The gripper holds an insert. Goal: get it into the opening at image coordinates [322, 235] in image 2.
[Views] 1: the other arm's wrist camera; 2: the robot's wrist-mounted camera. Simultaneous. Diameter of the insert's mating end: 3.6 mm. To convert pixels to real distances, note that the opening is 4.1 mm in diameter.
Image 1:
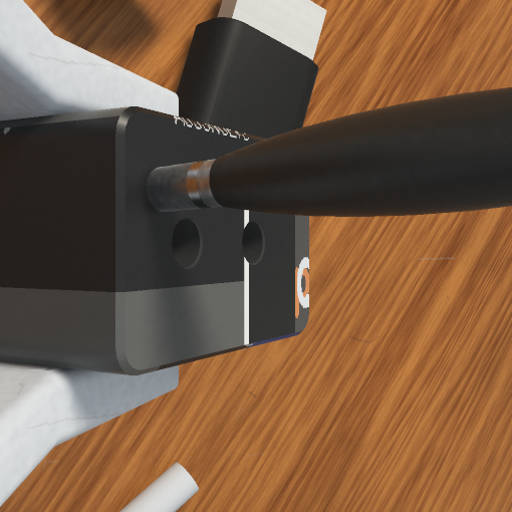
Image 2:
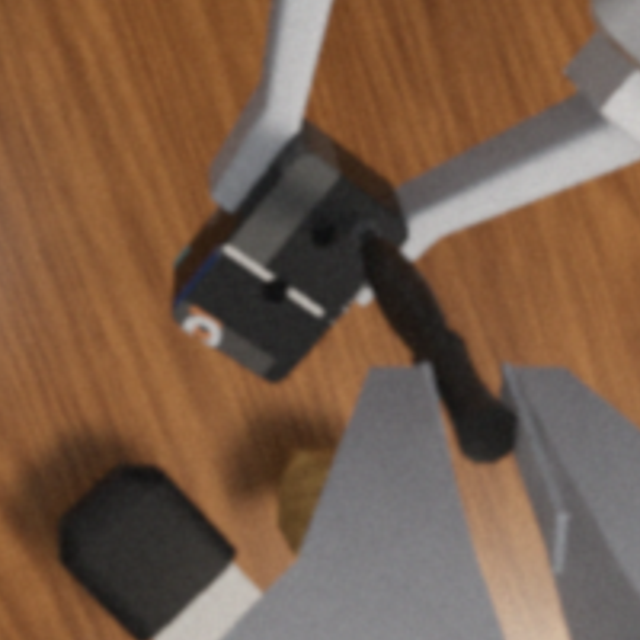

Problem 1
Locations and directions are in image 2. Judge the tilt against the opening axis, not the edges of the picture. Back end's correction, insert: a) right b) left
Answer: b
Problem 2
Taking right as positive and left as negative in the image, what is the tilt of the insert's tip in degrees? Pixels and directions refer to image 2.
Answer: -6.2°
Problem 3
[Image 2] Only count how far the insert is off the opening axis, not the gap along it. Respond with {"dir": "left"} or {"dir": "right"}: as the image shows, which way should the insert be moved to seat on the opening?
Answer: {"dir": "left"}
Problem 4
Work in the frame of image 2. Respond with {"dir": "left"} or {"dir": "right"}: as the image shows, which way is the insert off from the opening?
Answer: {"dir": "right"}
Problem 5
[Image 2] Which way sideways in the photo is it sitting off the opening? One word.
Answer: right
